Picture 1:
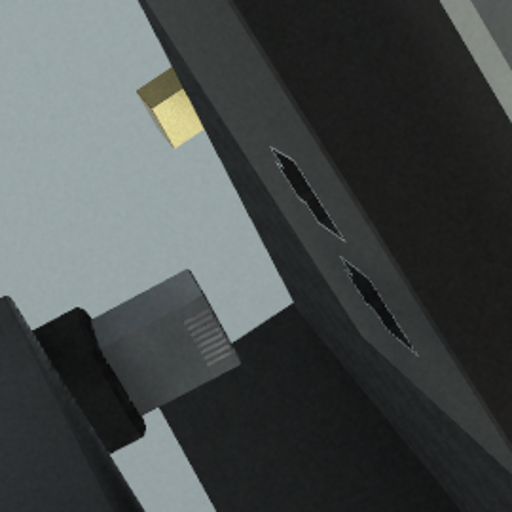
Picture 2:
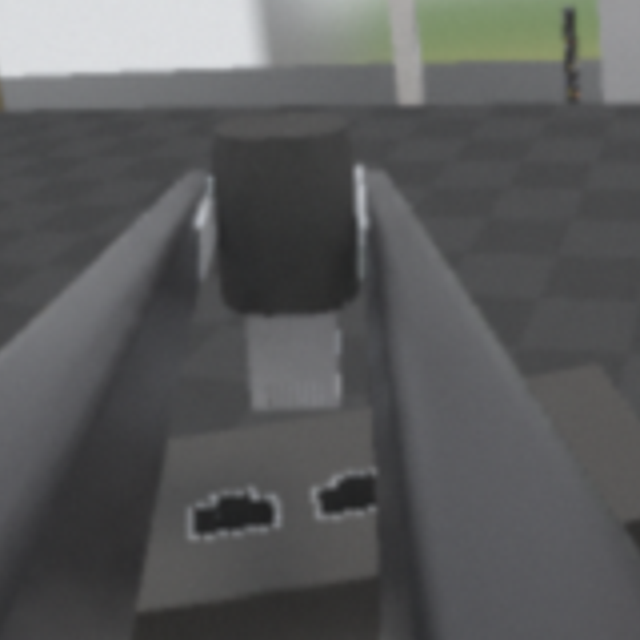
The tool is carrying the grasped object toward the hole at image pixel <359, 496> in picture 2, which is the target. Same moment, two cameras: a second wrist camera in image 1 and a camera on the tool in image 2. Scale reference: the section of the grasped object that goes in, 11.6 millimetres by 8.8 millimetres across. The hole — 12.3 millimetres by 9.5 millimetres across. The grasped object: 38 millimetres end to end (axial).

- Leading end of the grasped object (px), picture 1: (215,314)
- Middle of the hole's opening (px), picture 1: (306,192)
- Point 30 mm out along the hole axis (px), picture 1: (113,320)
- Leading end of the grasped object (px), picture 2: (296,398)
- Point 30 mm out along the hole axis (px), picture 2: (335,314)
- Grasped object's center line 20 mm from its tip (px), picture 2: (288,260)
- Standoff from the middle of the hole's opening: 18.6 mm
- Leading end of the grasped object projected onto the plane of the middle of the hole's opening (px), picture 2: (314,506)
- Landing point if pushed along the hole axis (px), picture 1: (335,235)
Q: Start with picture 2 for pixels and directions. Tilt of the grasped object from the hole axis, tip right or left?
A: Left
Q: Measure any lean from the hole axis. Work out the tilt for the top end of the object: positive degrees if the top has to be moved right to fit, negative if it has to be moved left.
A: -4.5°
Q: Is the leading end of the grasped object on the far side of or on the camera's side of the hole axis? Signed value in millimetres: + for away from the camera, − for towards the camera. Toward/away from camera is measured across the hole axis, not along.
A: -0.9
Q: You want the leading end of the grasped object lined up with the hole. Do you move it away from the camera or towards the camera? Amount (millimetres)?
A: 0.9 mm away
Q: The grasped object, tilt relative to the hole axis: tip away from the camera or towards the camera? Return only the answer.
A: Towards
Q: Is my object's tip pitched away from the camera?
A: No.
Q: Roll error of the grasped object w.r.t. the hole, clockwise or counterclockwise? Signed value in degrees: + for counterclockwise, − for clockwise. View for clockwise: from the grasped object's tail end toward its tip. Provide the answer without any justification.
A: -7.5
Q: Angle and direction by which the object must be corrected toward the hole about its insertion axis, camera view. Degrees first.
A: 7.5° counterclockwise
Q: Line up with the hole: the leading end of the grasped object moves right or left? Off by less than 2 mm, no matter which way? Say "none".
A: Right
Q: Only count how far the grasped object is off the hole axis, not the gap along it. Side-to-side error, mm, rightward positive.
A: -6.7 mm
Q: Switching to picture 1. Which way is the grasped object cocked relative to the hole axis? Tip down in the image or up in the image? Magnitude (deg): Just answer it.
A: 5.2° down
